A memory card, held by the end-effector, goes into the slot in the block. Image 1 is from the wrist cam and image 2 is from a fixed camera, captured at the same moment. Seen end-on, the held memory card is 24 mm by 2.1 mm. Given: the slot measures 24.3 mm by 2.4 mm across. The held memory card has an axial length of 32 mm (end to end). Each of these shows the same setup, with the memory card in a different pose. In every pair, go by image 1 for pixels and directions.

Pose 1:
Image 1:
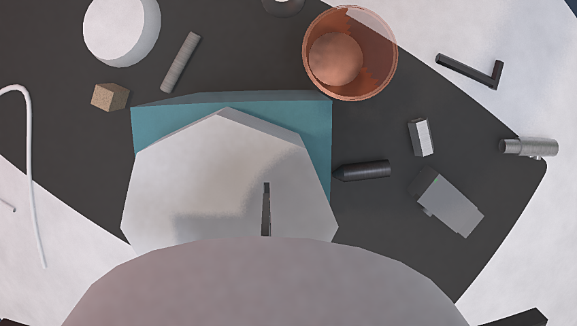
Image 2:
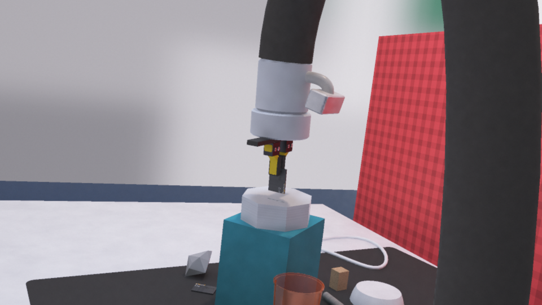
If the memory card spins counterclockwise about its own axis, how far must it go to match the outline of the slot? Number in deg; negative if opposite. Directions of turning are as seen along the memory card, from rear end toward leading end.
0

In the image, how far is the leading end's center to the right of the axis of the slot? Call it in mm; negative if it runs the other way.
0.0

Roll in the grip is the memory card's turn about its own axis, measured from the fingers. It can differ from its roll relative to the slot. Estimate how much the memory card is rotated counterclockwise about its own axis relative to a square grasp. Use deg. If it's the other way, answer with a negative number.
0

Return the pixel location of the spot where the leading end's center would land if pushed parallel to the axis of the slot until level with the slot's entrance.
x=267, y=211

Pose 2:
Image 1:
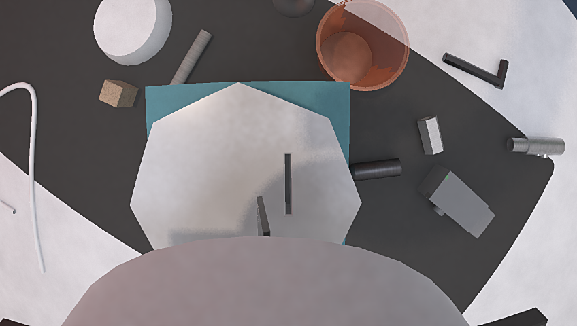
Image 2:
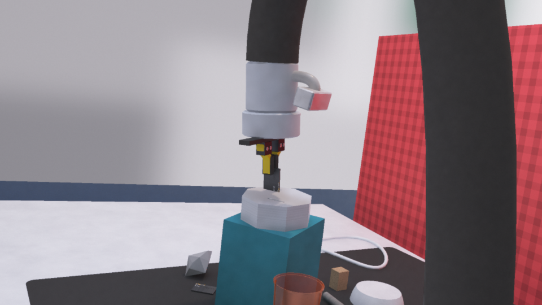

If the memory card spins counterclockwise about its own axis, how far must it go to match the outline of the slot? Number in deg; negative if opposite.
0

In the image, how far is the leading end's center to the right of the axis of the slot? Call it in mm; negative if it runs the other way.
-11.2

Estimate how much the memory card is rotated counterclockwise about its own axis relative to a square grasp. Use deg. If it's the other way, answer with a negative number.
0

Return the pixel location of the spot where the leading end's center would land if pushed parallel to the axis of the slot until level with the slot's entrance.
x=260, y=219

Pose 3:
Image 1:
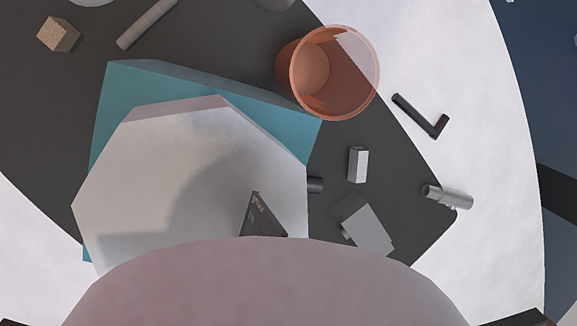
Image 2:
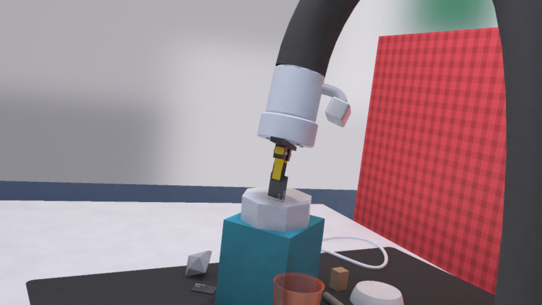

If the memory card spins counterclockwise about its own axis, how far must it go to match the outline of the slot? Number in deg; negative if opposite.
-1

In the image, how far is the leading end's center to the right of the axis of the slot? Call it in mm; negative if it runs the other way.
0.0

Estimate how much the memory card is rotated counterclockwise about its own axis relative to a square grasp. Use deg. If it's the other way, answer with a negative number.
-17

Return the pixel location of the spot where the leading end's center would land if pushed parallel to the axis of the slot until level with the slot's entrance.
x=247, y=220

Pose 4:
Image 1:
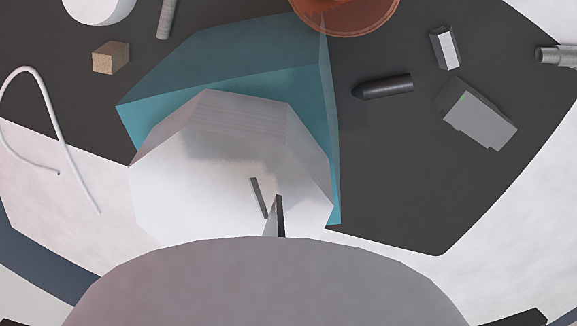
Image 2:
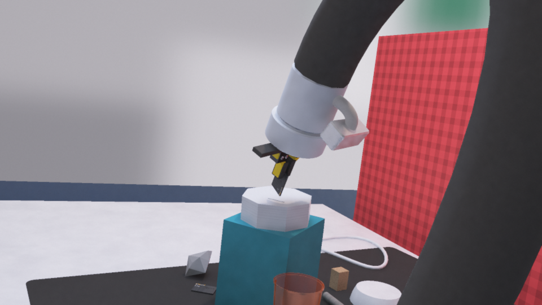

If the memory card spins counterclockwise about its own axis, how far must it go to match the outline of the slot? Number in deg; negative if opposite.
29

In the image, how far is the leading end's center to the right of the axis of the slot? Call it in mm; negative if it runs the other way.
4.4

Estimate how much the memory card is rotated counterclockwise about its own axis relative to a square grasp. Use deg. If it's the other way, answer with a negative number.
-19

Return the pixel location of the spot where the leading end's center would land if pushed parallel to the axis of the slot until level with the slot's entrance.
x=271, y=195

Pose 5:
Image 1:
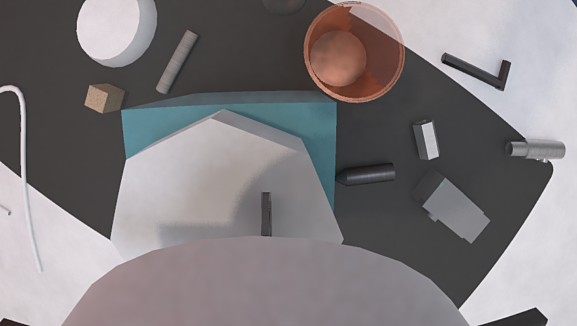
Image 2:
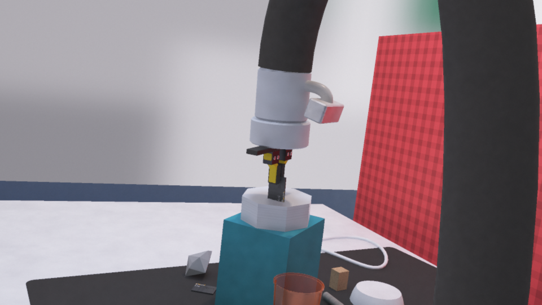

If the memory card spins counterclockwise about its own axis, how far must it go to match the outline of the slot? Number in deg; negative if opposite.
0

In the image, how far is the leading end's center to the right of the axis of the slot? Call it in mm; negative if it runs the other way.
0.0

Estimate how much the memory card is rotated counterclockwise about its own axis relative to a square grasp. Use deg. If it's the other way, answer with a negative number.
0

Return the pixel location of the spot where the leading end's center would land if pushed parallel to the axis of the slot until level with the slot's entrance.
x=267, y=222

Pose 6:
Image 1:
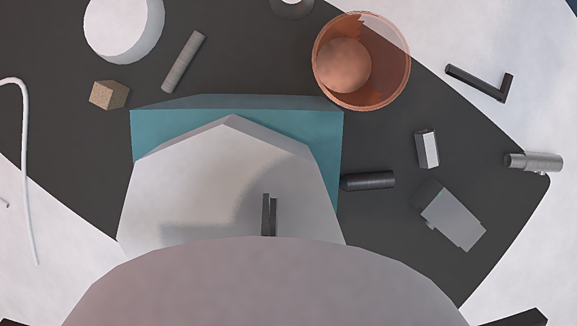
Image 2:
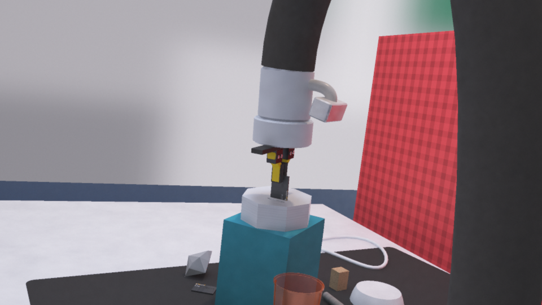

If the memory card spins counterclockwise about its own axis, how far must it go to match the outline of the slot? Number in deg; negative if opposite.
-2

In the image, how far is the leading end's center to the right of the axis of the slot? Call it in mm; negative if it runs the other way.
-2.2

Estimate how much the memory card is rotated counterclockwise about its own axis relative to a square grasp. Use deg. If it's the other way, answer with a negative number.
0

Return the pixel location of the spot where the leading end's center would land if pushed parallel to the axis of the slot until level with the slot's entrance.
x=267, y=221
